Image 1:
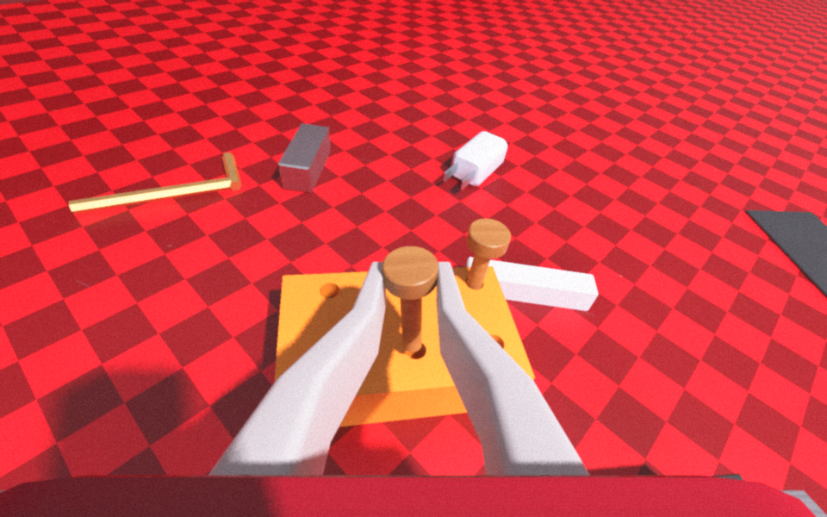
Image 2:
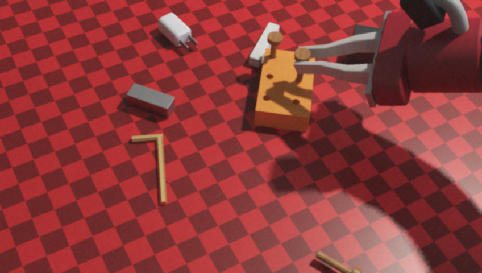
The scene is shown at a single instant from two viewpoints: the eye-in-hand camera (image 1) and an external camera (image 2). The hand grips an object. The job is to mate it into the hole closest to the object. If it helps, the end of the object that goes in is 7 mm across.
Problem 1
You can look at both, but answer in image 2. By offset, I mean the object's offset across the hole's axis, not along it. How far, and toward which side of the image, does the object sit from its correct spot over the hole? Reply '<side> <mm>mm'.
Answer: right 1.0mm
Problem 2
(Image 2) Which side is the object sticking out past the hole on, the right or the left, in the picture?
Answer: right
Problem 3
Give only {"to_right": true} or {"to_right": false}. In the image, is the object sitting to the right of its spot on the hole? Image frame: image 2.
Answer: {"to_right": true}
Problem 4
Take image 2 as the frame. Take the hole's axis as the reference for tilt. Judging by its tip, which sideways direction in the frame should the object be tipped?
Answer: Left
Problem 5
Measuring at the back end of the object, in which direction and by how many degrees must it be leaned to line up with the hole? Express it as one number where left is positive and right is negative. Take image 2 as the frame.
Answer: -2°
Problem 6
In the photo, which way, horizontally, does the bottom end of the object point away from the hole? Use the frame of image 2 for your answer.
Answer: Right
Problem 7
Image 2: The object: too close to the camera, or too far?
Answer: Too close
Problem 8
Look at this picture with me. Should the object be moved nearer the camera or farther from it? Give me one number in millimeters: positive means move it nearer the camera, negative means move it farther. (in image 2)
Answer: -2.0 mm
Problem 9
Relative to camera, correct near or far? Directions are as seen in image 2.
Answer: Far
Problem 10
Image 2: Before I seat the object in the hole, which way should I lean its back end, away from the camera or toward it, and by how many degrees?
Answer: Away from the camera, by 6 degrees.
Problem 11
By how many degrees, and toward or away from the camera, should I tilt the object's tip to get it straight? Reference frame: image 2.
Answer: 6 degrees, toward the camera.
